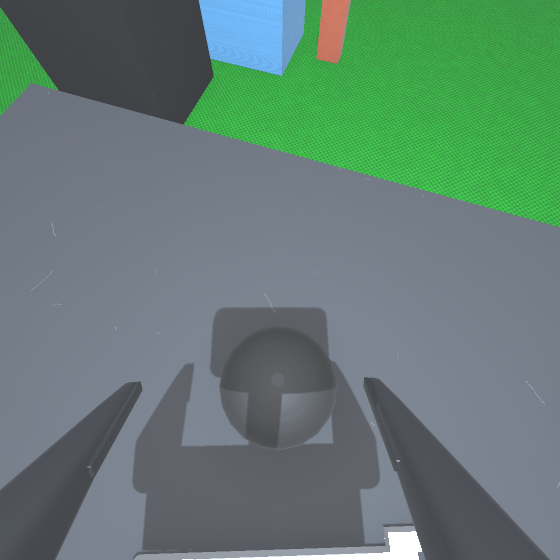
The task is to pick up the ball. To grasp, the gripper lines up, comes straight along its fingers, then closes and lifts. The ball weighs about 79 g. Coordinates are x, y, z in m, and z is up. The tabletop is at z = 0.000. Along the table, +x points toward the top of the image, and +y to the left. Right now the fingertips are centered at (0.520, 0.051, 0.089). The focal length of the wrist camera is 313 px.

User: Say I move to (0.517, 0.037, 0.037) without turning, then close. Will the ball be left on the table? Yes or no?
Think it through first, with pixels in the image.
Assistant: Open fingertips: (207, 398) and (366, 395)
Their height above the table: 0.037 m
Way in: clear.
The fingers overlap it by 0.023 m from their tips.
Width at the pads: 0.059 m
Once gripped, the pads press on it about 15° from head-on.
Weight: about 79 g
Center of mass: (278, 383)
The pads can hold that.
Answer: No

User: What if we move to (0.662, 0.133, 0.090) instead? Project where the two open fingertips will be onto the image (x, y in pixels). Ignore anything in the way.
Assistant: (32, 107) and (186, 105)

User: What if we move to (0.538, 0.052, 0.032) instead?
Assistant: (185, 358) and (332, 355)

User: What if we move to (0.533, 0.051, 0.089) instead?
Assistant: (147, 349) and (360, 346)
